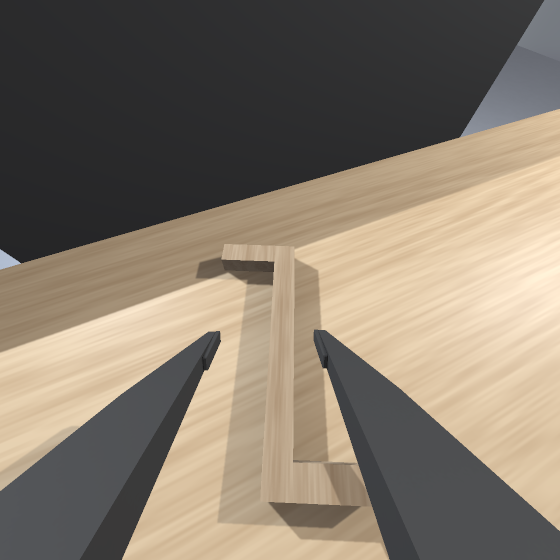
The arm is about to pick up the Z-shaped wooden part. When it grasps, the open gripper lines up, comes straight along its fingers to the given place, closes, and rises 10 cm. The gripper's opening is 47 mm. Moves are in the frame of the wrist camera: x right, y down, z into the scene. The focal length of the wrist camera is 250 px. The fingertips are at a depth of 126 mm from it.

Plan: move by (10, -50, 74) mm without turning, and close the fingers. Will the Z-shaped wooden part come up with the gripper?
No
